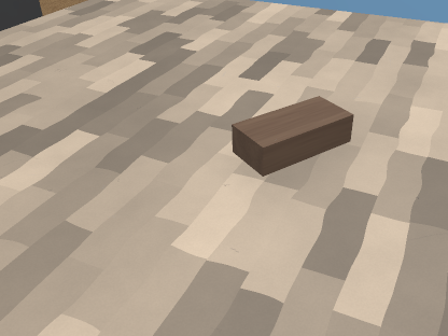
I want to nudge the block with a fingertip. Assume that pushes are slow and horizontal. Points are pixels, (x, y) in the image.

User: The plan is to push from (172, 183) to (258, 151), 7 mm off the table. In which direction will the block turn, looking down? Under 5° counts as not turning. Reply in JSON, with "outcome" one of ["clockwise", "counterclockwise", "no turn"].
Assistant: {"outcome": "no turn"}
